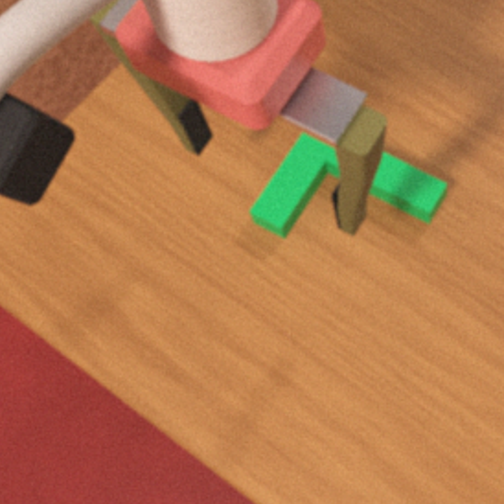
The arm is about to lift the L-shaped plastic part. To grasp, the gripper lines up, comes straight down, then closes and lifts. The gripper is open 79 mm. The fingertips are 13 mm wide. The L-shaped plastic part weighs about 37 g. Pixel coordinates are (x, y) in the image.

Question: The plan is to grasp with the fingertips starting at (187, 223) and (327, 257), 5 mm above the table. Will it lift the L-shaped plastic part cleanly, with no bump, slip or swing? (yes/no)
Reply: no
